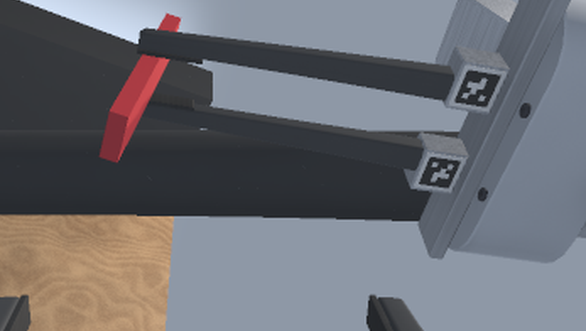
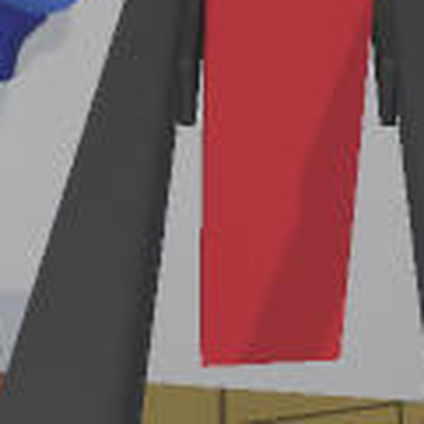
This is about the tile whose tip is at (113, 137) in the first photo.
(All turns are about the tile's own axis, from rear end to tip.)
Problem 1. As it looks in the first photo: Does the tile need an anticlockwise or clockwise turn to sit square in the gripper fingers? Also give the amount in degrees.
6° anticlockwise

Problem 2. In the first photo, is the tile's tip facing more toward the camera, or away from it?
toward
